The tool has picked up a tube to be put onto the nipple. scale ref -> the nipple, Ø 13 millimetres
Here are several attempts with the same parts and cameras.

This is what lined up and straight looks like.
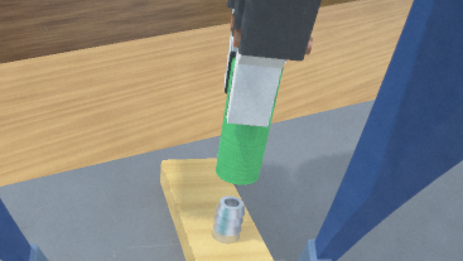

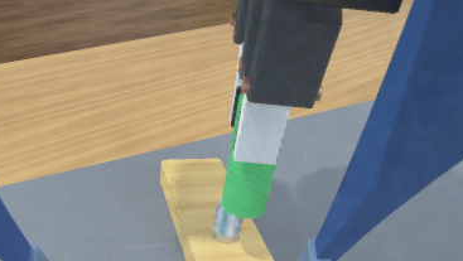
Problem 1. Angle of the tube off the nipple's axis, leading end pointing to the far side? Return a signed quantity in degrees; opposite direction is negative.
-0.5

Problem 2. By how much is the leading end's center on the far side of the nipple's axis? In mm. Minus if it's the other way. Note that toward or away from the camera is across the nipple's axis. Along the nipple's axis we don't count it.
-9.9

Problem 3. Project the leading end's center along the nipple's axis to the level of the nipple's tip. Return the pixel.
(240, 218)

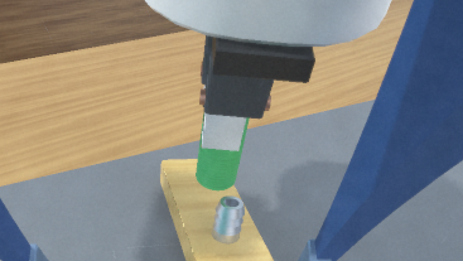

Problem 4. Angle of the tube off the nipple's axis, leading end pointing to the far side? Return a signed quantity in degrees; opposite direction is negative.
11.6

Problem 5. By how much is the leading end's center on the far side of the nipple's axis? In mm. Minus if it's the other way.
11.9

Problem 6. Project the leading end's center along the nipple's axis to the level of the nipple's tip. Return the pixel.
(214, 184)

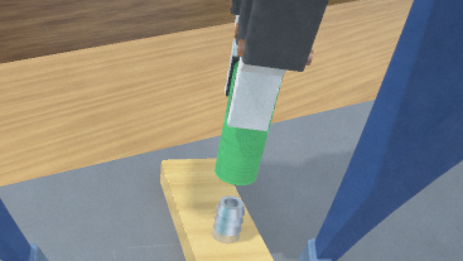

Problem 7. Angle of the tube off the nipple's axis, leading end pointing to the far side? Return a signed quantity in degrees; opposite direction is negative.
0.7

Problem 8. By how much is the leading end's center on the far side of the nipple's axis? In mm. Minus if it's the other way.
5.1

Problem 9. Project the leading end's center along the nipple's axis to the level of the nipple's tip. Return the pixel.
(231, 195)
